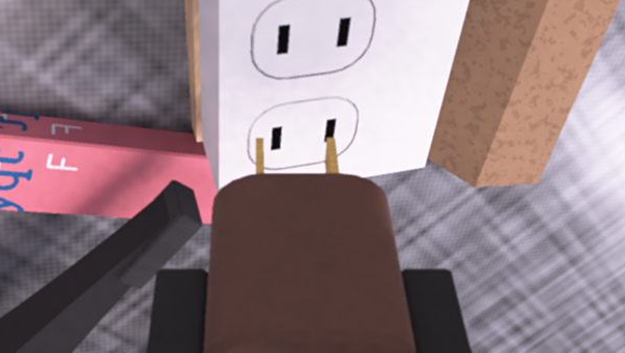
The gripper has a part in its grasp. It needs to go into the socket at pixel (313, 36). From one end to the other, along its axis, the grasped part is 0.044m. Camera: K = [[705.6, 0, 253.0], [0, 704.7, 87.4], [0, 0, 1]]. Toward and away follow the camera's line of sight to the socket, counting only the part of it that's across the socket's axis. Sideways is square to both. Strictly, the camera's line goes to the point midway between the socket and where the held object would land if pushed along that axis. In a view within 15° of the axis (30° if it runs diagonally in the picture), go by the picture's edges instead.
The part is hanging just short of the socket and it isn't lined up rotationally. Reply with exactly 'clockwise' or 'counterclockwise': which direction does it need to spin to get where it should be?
clockwise
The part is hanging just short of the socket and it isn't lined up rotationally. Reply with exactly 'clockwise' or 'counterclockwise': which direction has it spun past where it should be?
counterclockwise
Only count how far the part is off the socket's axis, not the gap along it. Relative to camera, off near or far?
Far
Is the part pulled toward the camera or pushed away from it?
pushed
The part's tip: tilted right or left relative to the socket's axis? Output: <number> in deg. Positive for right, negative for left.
13
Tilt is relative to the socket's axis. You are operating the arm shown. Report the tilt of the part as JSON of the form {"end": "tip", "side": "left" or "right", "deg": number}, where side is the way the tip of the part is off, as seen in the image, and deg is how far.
{"end": "tip", "side": "right", "deg": 13}
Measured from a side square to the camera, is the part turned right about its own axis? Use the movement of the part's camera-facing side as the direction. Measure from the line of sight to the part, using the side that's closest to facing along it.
Yes
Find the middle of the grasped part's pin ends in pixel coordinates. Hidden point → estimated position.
[294, 148]
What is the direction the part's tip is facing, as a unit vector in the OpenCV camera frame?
[0.00, -0.65, 0.76]
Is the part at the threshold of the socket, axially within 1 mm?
No
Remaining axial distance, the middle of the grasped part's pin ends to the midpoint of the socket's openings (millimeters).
22.8 mm
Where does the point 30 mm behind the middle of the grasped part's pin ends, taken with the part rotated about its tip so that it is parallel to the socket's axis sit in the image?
[351, 287]
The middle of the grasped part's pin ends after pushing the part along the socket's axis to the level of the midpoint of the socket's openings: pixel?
[263, 71]
